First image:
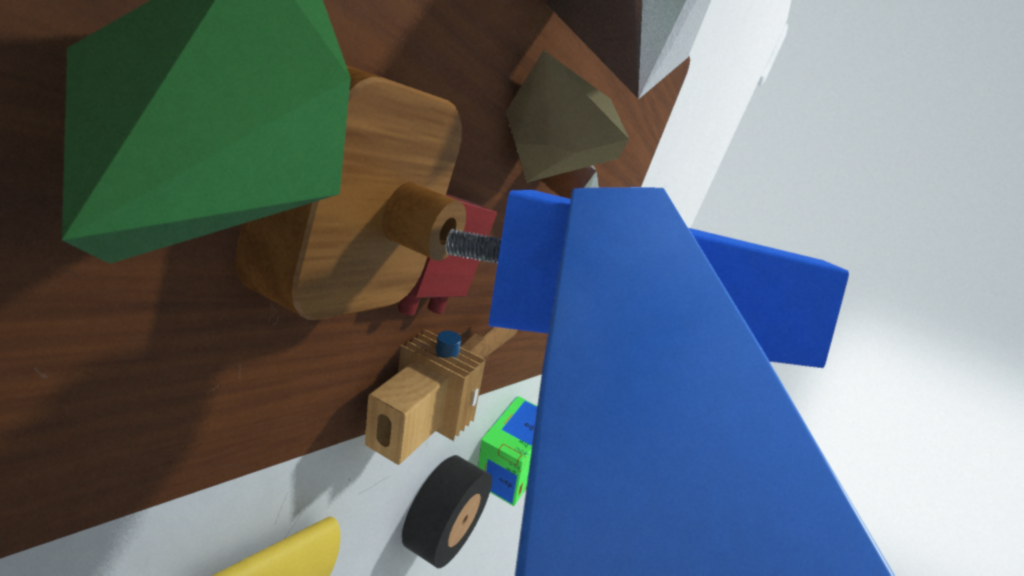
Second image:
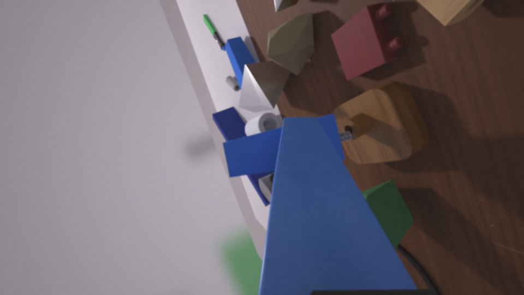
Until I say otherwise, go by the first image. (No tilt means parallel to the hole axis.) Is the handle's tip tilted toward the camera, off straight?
Yes.
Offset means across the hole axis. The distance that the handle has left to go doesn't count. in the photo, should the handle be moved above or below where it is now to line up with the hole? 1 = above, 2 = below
1
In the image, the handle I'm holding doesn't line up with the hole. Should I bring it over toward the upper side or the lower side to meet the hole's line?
upper
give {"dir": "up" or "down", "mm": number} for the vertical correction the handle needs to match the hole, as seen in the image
{"dir": "up", "mm": 2.0}
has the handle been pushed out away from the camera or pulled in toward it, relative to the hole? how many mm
pulled in toward the camera, 2.6 mm
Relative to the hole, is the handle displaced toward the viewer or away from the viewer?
Toward the viewer
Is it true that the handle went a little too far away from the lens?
No
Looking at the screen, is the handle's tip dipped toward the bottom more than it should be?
Yes
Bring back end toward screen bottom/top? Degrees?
Toward screen bottom, 12°
